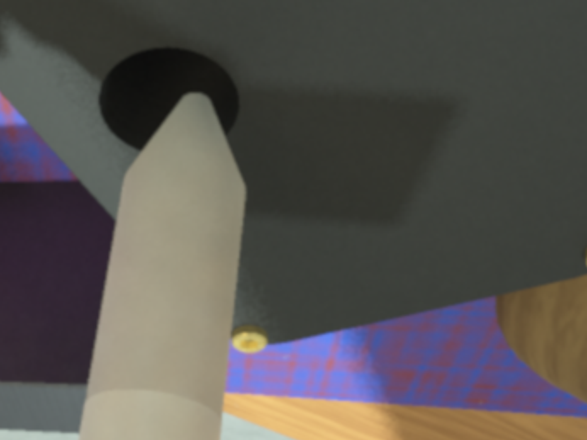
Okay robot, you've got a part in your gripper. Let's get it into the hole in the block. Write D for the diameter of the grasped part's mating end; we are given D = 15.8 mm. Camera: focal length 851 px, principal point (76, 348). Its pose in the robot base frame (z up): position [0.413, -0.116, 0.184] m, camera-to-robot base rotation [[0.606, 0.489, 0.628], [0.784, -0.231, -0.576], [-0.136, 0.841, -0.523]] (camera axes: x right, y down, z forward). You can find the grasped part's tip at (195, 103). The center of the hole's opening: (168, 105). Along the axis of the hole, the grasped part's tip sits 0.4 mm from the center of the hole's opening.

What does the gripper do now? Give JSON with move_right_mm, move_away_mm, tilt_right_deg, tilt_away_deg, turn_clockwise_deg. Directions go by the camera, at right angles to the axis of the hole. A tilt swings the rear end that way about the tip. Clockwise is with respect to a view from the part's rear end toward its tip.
{"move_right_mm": -3.7, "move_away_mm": 1.2, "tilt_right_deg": 2, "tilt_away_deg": -8, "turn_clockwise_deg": 0}
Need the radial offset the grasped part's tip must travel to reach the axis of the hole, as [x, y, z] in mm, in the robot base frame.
[-1.2, -3.7, 0.0]
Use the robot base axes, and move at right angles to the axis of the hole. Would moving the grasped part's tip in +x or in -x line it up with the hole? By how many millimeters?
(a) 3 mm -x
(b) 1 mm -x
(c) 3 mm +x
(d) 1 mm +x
b
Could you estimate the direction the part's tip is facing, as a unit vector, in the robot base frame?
[-0.09, 0.11, -0.99]
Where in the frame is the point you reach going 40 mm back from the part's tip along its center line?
(158, 372)
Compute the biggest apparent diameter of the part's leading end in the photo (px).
29 px
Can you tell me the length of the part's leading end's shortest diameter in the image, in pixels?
19 px
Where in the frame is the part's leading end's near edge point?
(197, 93)
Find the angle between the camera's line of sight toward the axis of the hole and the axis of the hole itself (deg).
42°
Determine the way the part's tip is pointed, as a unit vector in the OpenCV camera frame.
[0.17, -0.90, 0.39]
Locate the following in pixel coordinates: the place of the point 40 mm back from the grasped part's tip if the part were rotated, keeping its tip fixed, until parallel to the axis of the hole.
(173, 351)
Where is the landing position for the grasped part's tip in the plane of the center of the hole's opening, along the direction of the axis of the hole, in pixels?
(196, 100)
